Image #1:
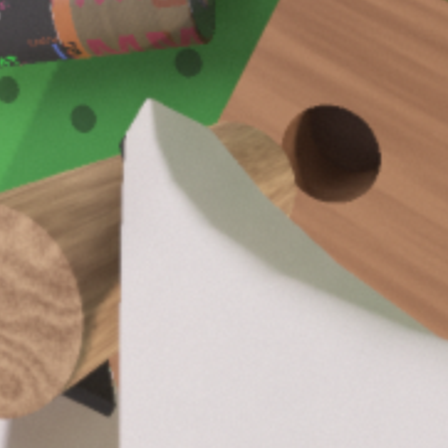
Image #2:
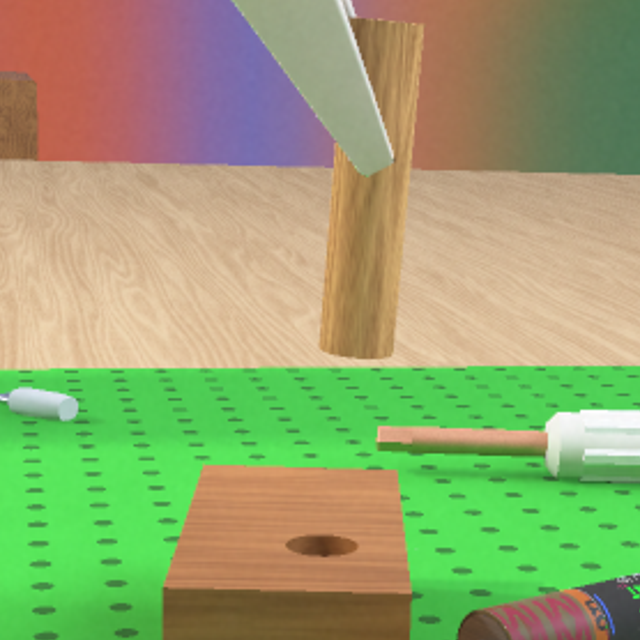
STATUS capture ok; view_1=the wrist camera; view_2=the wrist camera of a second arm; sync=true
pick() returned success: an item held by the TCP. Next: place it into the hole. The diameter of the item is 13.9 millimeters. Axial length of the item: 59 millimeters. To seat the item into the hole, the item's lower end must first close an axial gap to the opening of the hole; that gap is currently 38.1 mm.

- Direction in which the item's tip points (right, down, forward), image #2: [-0.10, 0.96, 0.28]
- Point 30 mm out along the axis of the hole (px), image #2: (326, 392)
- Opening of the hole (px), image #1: (330, 153)
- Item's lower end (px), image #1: (235, 183)
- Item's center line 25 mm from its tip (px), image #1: (161, 220)
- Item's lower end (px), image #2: (355, 350)
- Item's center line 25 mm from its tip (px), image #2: (367, 216)
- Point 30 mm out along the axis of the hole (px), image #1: (290, 195)
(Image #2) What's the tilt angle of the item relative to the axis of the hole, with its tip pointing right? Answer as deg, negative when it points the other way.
-3
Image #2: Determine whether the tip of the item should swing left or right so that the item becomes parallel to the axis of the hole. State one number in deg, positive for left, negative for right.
-3
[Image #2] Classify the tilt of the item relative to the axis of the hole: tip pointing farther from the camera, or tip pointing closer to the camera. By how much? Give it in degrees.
1° farther
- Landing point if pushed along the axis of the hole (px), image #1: (297, 133)
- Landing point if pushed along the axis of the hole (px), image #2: (349, 546)
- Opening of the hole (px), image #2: (322, 545)
